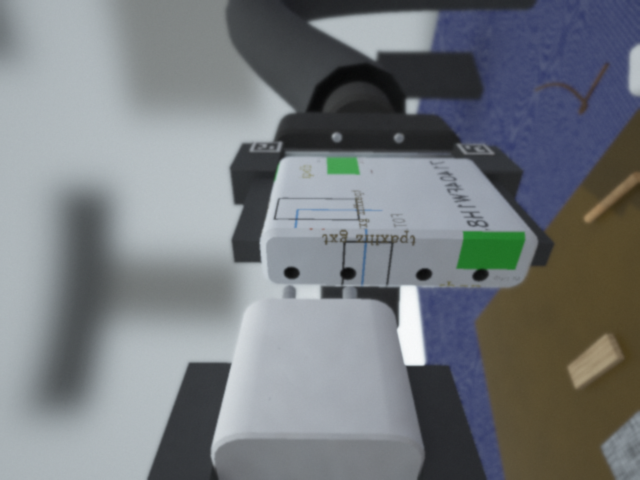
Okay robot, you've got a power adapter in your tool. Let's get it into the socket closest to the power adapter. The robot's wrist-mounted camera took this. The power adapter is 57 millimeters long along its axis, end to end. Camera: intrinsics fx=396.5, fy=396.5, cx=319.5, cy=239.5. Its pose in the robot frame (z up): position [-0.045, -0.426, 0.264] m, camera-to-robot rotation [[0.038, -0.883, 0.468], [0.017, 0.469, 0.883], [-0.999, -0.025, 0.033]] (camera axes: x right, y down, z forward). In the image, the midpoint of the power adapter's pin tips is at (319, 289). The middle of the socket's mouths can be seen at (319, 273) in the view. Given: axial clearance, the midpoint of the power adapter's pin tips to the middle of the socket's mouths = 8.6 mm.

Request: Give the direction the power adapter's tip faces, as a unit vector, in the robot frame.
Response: [0.87, 0.49, 0.03]

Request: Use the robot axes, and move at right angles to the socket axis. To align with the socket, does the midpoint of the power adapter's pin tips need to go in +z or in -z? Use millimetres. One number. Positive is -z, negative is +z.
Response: 0.0

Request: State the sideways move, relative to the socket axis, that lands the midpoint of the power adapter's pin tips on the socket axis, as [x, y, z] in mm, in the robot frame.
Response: [0.0, 0.0, 0.0]

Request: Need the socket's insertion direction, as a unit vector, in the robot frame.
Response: [0.87, 0.49, 0.03]

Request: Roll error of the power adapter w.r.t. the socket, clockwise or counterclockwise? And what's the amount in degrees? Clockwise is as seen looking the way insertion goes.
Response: 0.0°

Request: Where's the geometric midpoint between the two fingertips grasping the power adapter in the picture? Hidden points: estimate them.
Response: (318, 376)

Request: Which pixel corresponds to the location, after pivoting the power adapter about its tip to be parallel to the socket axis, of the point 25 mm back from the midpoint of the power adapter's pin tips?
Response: (319, 350)

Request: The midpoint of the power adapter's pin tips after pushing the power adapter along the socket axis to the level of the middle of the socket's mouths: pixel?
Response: (319, 273)
